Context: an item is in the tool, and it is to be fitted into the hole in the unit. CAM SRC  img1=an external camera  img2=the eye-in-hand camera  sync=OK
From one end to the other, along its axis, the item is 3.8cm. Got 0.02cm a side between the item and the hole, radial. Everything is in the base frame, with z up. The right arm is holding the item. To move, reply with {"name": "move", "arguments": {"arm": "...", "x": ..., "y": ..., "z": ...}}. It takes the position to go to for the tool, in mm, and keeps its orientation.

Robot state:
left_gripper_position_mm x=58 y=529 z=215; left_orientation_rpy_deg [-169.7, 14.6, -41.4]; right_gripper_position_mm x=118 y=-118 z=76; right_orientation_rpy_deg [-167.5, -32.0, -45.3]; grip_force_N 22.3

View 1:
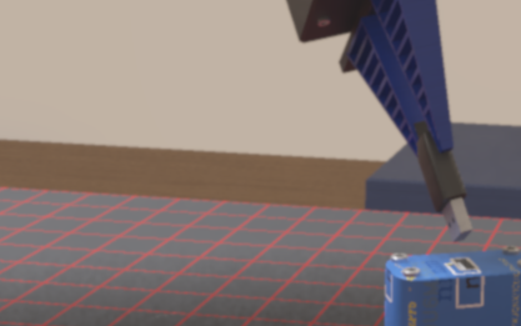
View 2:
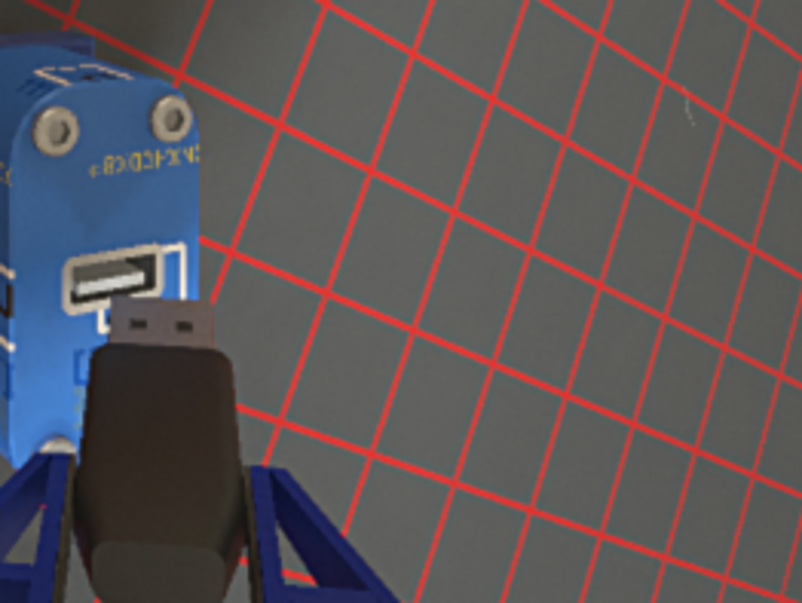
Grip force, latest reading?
22.3 N

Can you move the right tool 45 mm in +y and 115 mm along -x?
{"name": "move", "arguments": {"arm": "right", "x": 3, "y": -73, "z": 76}}

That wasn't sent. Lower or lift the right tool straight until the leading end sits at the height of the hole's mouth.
{"name": "move", "arguments": {"arm": "right", "x": 118, "y": -118, "z": 66}}
